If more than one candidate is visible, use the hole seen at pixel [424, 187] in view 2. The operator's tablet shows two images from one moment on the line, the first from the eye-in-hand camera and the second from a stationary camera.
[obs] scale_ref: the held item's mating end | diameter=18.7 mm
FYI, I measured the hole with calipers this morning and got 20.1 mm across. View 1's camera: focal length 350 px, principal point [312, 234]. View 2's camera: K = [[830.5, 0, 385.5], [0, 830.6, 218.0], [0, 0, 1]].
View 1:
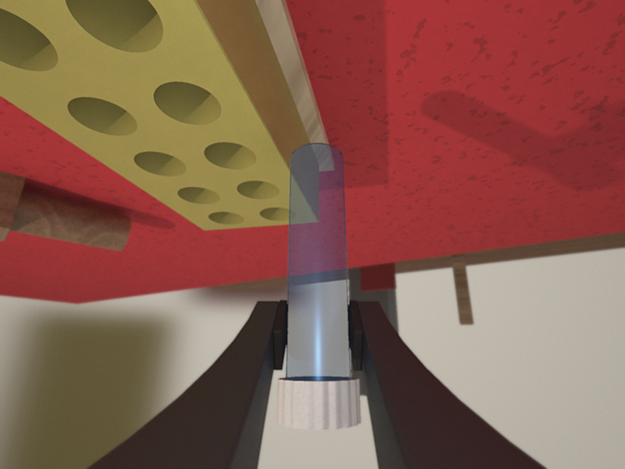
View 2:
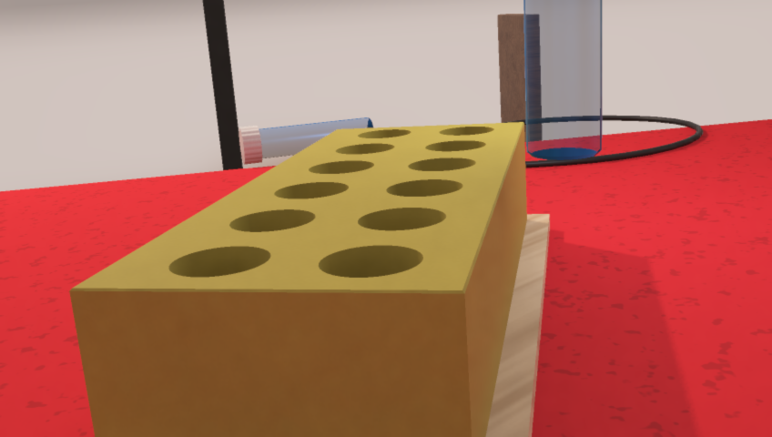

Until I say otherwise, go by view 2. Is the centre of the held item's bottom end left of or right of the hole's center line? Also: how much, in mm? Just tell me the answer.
Right, 35.9 mm

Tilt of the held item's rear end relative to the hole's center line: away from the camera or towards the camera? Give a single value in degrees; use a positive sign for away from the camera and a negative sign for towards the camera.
0

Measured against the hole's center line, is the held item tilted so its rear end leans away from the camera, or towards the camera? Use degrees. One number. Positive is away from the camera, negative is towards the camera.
0
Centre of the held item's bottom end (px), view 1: [316, 156]
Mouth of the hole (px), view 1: [230, 156]
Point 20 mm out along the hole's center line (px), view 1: [226, 203]
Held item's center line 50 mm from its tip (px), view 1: [317, 298]
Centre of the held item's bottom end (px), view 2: [563, 153]
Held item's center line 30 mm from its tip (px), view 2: [562, 33]
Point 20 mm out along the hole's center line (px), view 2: [419, 111]
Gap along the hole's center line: 7.1 mm
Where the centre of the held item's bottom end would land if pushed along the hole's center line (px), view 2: [564, 180]
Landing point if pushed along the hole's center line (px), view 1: [316, 139]
